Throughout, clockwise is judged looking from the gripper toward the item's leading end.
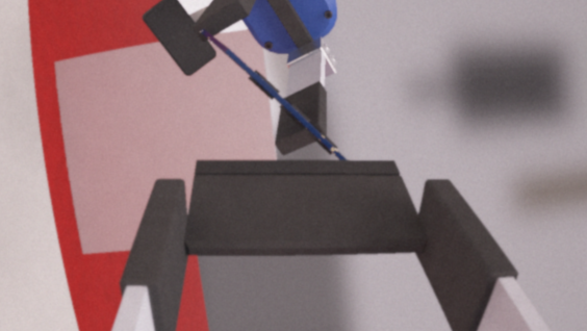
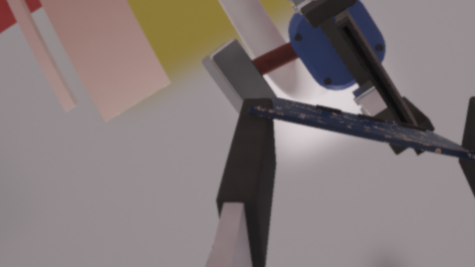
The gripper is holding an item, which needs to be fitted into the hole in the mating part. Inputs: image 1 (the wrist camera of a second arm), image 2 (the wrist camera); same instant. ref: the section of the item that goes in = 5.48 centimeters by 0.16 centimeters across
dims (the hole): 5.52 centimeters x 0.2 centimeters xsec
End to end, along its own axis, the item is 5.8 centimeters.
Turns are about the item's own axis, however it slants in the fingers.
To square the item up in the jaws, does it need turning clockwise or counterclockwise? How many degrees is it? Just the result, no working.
Counterclockwise, 13 degrees
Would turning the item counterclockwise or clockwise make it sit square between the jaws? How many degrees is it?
Counterclockwise, 13 degrees
